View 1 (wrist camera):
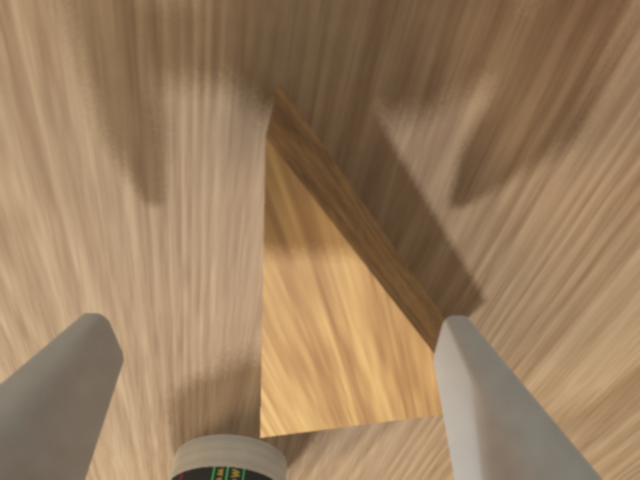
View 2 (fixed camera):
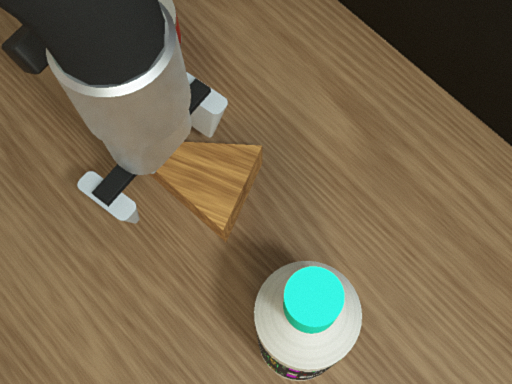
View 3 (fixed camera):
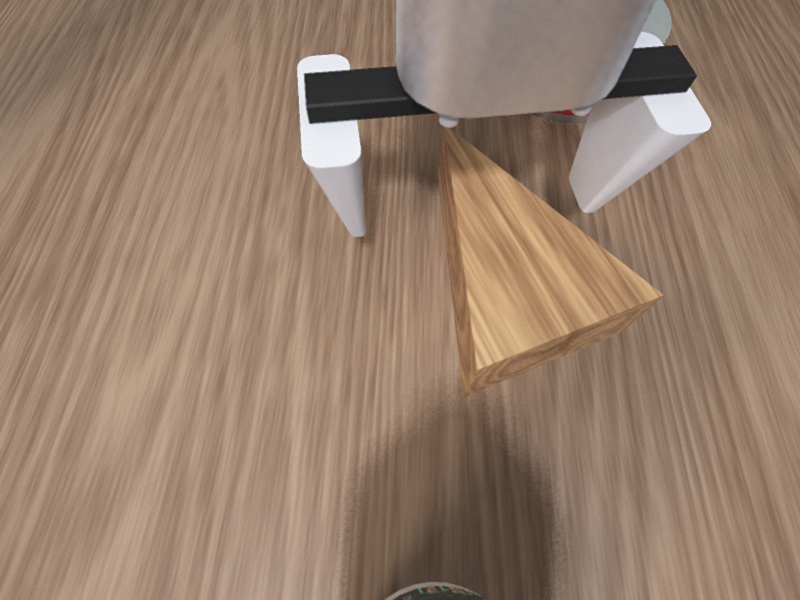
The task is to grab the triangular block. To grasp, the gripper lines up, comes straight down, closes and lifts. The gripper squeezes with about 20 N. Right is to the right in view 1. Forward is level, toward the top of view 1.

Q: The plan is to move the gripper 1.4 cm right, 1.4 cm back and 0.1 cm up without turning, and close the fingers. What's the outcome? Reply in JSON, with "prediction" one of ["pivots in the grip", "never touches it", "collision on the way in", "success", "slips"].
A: {"prediction": "never touches it"}

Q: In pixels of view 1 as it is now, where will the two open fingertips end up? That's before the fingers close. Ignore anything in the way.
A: (185, 375) and (485, 377)

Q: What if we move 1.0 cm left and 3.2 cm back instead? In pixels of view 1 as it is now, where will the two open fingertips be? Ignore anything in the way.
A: (114, 408) and (387, 410)

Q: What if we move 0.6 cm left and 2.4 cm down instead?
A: (126, 272) and (399, 274)
